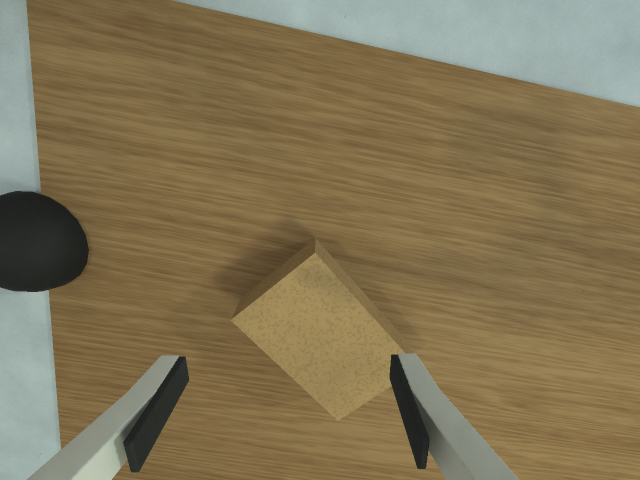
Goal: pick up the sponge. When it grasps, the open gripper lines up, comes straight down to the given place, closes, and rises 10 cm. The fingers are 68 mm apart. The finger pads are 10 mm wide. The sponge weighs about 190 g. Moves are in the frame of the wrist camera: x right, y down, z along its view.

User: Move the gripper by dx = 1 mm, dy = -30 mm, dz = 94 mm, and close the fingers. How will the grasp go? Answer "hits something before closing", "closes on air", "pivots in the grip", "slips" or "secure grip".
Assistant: slips

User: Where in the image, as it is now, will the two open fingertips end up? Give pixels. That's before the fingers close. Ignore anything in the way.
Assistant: (252, 259) and (357, 258)

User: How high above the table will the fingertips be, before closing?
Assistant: 16 mm
